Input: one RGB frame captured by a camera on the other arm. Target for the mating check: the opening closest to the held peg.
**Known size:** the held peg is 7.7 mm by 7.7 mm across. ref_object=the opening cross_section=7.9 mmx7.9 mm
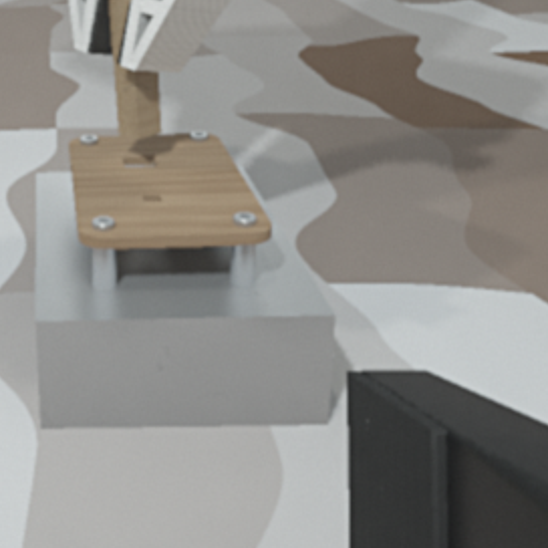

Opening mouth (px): [139, 160]
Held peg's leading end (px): [139, 133]
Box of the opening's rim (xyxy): [122, 155, 157, 166]
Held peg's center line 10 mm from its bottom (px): [137, 94]
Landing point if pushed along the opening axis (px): [140, 160]
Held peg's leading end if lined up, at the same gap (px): [139, 133]
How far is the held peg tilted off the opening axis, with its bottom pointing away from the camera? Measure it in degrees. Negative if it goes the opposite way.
-2
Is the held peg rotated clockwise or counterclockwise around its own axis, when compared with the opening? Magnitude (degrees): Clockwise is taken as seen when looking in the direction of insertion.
Hard to tell from this view: somewhere between 18 degrees counterclockwise and 48 degrees counterclockwise. A closer look or another angle would help.
